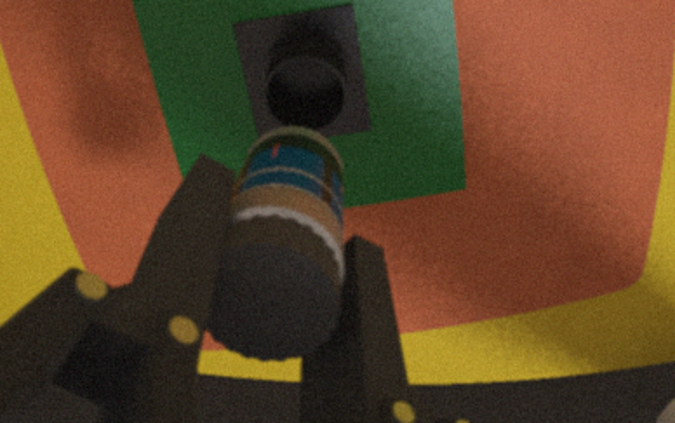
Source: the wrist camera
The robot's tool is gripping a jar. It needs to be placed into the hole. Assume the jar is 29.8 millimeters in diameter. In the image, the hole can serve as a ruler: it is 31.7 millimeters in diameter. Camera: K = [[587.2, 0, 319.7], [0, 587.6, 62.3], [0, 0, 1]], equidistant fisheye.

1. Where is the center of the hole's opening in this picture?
(305, 96)

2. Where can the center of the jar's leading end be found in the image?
(293, 171)

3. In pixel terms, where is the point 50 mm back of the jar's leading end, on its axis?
(277, 249)

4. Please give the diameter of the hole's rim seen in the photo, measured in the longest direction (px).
78 px

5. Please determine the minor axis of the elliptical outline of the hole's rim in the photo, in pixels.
71 px

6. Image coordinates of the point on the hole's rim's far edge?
(302, 131)

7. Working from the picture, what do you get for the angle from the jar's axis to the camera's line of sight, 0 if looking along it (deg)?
21°

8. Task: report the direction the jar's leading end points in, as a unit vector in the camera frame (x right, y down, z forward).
[0.03, -0.18, 0.98]

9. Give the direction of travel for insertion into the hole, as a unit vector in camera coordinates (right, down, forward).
[0.00, -0.35, 0.94]

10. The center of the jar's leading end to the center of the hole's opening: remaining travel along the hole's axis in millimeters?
63.5 mm

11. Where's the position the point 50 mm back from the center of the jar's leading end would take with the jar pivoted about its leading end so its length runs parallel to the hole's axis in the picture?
(285, 281)

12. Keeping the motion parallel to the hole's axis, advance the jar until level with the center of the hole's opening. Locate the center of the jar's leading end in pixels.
(300, 88)

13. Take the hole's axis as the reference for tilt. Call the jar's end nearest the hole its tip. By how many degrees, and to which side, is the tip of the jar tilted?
3° to the right

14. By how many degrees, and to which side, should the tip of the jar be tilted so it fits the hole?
3° to the left

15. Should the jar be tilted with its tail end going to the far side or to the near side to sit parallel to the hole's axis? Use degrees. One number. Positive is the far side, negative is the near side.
10

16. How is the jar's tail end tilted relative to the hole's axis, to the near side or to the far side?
near side

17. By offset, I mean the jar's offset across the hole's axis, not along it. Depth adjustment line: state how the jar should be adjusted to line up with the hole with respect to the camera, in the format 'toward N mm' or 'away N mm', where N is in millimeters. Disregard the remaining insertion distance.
away 3.3 mm

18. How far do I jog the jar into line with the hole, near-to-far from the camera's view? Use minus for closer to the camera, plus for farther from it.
+3.3 mm
